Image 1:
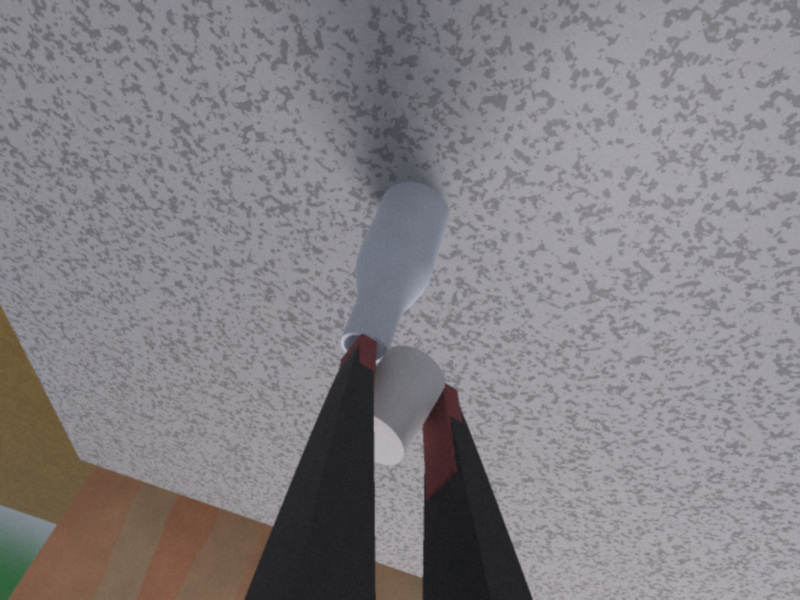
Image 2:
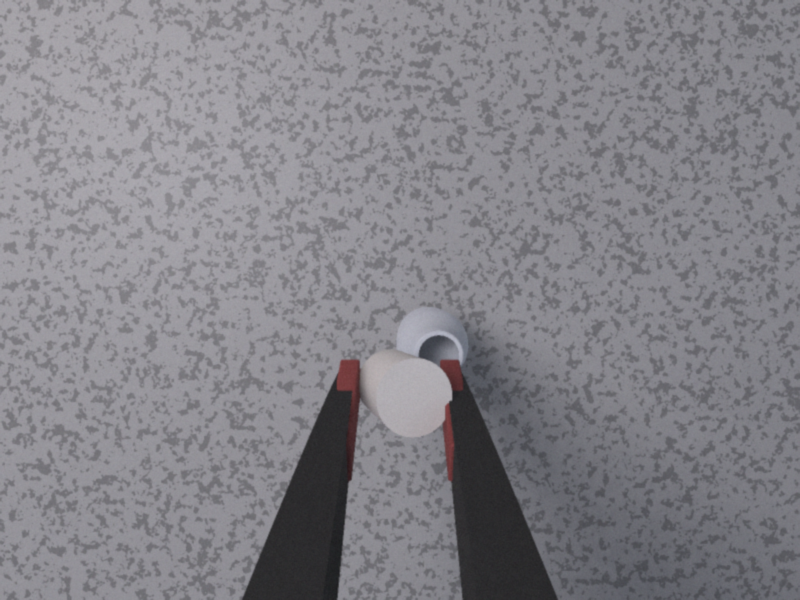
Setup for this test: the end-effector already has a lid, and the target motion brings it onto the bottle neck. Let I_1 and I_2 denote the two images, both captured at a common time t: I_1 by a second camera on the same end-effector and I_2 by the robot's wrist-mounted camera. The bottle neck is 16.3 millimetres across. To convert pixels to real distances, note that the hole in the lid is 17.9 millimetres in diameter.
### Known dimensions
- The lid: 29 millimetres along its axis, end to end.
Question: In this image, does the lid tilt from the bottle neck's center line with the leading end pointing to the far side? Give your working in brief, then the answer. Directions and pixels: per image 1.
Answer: If it were straight, the lid would be seen about 56° from end-on
It's seen about 52° from end-on
Its rear end leans 56 - 52 = 4° to the near side, so its leading end points to the far side
Answer: yes

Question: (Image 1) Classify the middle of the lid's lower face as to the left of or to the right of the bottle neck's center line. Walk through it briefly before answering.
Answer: Leading end at x=414, y=371, bottle neck at x=363, y=348
Gap along the axis ≈ 3.8 mm
Pushed straight on, it lands at x=417, y=362
Its miss has a component of 55.1 px right
Scale that way ≈ 3.09 px/mm
Offset = 55.1 / 3.09 = 17.8 mm
Answer: right
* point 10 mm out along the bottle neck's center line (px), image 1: x=354, y=372
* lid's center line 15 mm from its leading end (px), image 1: x=392, y=404
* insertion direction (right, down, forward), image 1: [0.25, -0.72, 0.65]
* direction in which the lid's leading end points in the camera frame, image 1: [0.45, -0.57, 0.68]
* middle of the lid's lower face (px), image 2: x=390, y=383
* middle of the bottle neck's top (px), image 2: x=438, y=355
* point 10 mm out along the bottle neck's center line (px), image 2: x=440, y=359
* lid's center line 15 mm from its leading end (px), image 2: x=402, y=390
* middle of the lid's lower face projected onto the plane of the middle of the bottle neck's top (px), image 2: x=390, y=381

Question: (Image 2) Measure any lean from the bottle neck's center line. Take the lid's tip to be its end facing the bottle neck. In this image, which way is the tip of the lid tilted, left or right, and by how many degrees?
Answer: Left, 14 degrees

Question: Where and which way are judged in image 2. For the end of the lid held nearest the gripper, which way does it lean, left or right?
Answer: right
